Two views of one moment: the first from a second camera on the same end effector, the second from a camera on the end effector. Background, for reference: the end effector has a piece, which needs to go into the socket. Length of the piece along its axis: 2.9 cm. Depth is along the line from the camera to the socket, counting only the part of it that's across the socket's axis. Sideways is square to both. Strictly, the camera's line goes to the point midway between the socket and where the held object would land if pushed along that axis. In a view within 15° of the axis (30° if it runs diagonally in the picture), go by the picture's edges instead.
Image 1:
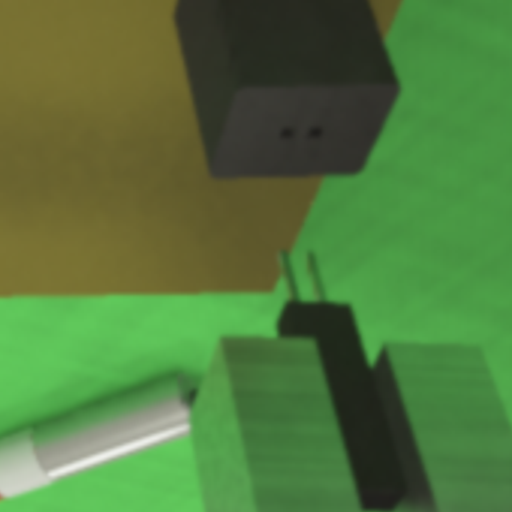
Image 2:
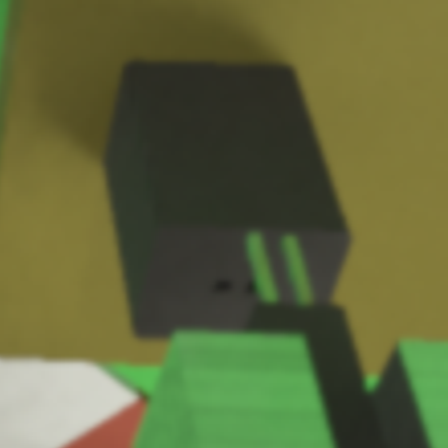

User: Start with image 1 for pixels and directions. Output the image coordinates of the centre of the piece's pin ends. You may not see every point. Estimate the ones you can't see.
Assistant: (295, 253)
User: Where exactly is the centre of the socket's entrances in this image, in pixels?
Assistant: (301, 133)
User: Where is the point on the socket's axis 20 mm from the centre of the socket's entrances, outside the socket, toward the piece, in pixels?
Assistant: (350, 301)
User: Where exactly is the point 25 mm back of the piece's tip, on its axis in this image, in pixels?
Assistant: (352, 459)
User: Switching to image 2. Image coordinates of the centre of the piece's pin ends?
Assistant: (270, 238)
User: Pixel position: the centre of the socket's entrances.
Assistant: (238, 287)
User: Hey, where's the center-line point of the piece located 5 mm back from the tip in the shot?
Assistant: (283, 287)
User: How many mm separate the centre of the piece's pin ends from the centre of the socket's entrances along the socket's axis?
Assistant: 6.4 mm
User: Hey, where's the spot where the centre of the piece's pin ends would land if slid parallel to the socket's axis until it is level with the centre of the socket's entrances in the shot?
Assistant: (255, 185)
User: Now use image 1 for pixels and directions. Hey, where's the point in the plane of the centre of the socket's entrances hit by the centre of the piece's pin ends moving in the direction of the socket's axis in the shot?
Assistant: (282, 205)
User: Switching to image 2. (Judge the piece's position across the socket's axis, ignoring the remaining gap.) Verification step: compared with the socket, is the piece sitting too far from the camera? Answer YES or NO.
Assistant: NO
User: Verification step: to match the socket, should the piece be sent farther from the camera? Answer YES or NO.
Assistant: YES
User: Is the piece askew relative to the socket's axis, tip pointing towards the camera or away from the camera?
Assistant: towards
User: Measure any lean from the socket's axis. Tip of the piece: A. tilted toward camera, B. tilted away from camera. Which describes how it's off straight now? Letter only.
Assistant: A
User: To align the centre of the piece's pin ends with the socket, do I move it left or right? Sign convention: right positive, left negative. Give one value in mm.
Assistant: -3.1
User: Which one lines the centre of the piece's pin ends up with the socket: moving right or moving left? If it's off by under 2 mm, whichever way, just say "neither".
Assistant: left
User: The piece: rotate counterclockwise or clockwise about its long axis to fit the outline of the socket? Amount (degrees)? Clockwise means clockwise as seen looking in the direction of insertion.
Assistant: Hard to tell from this view: probably between 26.0 deg clockwise and 6.0 deg counterclockwise. A closer look or another angle would help.
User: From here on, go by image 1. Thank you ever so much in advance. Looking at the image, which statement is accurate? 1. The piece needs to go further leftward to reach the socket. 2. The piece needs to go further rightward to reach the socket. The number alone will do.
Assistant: 2
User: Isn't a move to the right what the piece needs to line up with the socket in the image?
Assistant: Yes
